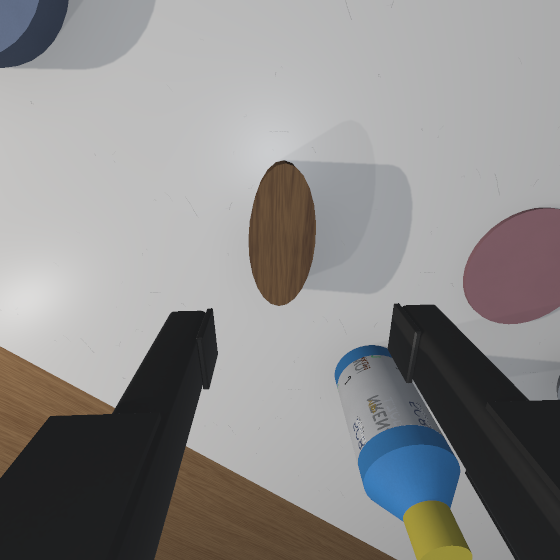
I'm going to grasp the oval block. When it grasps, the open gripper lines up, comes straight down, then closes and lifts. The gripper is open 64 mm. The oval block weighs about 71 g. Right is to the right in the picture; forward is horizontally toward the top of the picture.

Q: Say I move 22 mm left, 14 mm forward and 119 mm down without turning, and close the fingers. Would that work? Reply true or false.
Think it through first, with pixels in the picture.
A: Open fingertips: [208, 219] and [301, 217]
Their height above the table: 23 mm
Way in: a finger hits the oval block at [305, 205].
Answer: false
